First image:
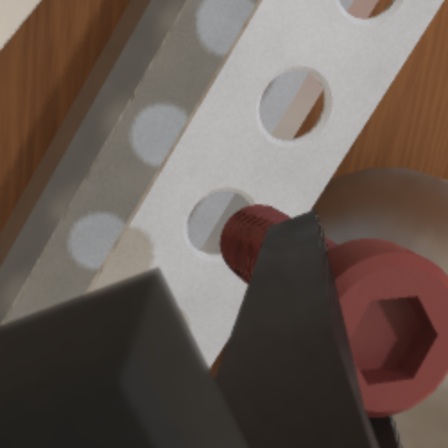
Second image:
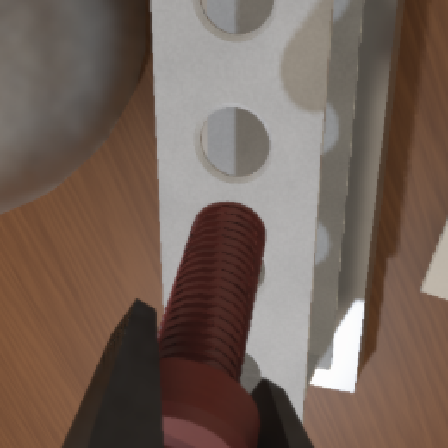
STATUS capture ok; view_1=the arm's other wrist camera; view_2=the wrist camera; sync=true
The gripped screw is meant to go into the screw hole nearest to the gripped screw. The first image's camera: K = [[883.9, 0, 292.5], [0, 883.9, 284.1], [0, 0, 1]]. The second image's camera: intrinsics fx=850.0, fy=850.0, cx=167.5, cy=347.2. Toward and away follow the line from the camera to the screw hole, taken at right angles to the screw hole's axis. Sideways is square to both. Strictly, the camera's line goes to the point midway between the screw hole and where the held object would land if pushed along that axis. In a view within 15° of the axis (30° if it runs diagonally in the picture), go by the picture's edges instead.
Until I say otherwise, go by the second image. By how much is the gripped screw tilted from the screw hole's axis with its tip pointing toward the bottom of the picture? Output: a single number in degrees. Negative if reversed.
-8
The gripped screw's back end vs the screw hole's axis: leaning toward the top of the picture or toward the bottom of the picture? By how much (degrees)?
8 degrees down
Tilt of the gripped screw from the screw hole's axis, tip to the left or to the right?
Left
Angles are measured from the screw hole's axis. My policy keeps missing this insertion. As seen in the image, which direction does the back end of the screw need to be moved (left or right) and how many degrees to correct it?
Left, 10 degrees
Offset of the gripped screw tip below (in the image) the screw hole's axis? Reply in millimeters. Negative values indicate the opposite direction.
+6
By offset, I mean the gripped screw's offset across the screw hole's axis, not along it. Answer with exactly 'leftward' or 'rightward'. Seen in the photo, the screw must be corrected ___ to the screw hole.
leftward
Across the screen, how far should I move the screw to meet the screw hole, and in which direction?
10 mm to the left
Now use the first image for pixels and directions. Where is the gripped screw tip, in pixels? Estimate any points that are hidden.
[255, 241]
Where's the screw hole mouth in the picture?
[222, 225]
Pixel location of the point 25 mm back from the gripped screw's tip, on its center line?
[297, 271]
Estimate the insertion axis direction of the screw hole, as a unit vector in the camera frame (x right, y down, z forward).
[-0.41, -0.45, 0.79]
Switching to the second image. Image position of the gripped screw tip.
[229, 232]
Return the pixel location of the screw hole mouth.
[233, 144]
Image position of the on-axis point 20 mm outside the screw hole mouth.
[204, 176]
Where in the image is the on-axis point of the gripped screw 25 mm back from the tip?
[210, 308]
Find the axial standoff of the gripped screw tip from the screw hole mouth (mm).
31
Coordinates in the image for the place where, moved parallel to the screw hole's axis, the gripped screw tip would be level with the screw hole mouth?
[270, 176]
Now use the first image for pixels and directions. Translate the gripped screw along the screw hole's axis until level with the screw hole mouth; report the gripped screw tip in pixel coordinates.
[205, 185]
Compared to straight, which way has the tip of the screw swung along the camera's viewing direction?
Away from the camera
